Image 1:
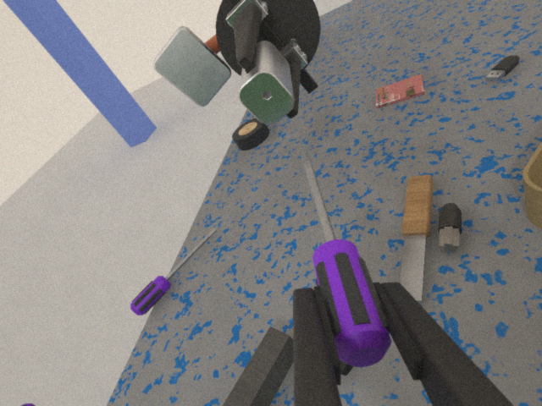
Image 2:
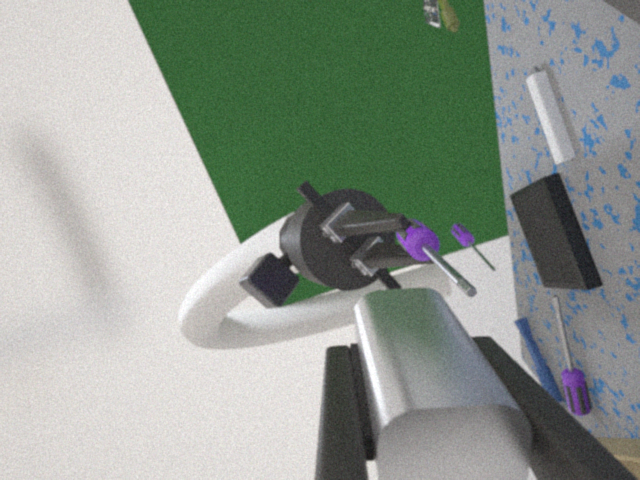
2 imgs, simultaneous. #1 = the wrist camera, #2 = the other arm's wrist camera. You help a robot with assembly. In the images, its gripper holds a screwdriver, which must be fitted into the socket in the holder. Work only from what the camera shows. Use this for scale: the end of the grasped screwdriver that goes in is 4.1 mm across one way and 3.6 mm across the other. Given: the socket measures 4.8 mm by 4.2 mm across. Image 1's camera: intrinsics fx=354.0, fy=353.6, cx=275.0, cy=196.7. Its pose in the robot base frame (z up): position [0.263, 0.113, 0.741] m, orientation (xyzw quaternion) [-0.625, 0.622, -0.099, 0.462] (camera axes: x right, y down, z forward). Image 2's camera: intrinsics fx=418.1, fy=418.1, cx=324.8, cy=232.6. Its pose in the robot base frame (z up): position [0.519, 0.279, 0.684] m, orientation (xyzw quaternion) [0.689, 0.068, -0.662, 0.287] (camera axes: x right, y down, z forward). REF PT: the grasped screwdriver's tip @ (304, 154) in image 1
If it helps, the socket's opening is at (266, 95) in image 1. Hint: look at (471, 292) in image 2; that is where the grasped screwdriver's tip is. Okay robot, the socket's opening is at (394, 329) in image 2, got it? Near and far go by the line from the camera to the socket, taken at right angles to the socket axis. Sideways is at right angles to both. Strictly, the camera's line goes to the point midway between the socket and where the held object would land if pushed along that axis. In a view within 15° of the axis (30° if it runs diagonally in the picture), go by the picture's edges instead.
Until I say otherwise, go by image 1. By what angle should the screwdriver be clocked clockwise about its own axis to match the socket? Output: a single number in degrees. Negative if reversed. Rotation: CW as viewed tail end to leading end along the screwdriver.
-15
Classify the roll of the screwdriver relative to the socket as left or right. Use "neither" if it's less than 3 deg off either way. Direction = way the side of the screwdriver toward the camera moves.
right
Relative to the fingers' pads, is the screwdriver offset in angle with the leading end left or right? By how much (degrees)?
3 deg left
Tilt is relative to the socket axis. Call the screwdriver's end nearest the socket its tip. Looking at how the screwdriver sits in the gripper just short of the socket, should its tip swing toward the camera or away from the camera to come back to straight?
Its tip should swing 2° toward the camera.
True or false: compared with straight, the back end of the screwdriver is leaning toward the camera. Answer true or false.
true
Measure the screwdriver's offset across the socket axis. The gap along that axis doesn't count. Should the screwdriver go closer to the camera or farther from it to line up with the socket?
Closer
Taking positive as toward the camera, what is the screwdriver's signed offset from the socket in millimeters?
-25.0 mm
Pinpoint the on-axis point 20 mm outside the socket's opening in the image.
(266, 112)
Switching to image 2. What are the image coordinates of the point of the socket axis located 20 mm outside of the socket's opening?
(384, 300)
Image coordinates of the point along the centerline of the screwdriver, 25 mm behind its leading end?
(450, 271)
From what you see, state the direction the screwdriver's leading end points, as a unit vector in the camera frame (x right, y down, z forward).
[0.00, 0.20, -0.98]
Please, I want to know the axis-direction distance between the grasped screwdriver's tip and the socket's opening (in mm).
20.1
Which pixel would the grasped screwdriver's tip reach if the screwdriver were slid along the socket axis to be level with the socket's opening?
(495, 320)
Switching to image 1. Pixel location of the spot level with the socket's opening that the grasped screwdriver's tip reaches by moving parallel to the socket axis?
(301, 134)
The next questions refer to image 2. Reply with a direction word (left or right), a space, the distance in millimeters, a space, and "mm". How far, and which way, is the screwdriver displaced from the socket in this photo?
right 26.9 mm
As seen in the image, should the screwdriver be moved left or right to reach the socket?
Left
